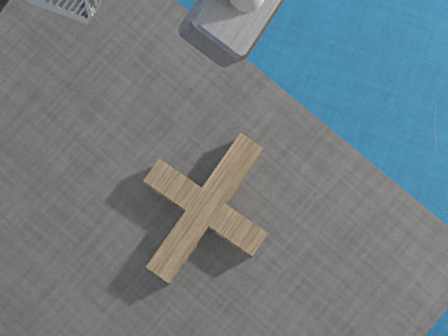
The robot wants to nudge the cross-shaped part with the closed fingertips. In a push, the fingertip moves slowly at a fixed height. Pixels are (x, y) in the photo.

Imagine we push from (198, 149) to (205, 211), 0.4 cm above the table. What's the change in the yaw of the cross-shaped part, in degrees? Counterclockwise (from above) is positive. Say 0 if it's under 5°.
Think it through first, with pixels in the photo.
In the photo, it goes mostly down.
The center of mass is at (205, 208).
The push's line passes through the center of mass.
Pushing down, through the center of mass, slides it with almost no turn.
Answer: 0
